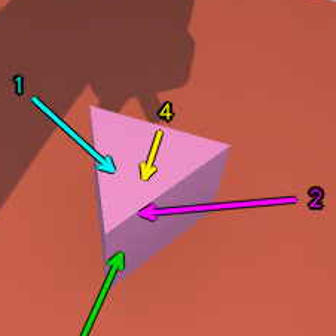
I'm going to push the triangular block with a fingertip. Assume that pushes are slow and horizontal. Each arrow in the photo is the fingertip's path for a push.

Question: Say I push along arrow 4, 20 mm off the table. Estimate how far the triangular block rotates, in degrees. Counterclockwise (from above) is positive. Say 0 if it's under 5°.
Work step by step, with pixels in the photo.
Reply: The push goes from (159, 132) to (144, 177).
In the photo, it goes mostly down.
The center of mass is at (139, 192).
The push's line passes through the center of mass.
Pushing down, through the center of mass, slides it with almost no turn.
Answer: 0
